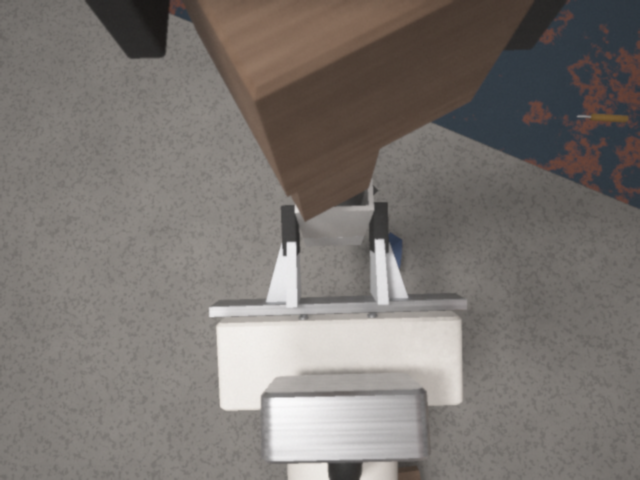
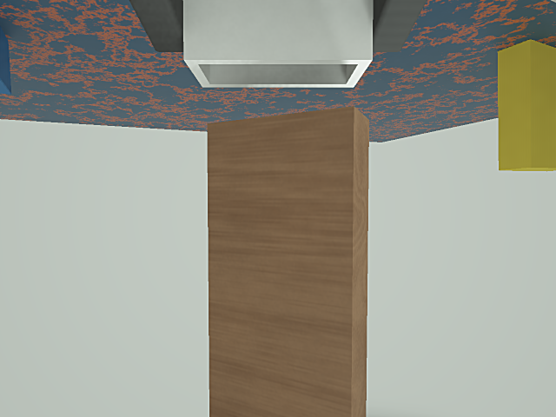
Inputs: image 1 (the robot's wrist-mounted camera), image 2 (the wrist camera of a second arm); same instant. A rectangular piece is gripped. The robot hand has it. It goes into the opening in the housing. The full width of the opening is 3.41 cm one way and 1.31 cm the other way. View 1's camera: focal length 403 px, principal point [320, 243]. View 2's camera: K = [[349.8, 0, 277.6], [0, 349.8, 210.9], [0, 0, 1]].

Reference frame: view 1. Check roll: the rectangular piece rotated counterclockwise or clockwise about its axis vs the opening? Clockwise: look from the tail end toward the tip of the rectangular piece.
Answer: Counterclockwise
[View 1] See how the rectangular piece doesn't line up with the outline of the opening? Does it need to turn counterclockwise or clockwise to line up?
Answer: clockwise
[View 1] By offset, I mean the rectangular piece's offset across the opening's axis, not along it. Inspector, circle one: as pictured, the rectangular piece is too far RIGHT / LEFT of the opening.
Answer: Left
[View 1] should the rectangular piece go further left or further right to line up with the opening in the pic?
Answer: further right
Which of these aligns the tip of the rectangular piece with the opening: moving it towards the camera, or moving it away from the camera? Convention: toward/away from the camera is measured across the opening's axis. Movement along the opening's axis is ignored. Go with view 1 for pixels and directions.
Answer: Away
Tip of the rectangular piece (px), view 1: [330, 193]
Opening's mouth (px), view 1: [333, 194]
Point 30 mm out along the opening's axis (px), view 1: [334, 171]
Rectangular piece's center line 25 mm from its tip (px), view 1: [330, 173]
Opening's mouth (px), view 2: [278, 74]
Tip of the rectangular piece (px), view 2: [286, 121]
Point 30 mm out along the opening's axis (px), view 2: [278, 204]
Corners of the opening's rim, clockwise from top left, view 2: [197, 64], [358, 64], [346, 84], [209, 84]
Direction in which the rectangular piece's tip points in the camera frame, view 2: [0.00, -1.00, -0.04]
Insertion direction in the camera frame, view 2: [0.00, -1.00, -0.04]
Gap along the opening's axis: 11 mm
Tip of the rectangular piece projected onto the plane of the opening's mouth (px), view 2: [286, 69]
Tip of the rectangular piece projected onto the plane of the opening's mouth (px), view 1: [330, 200]
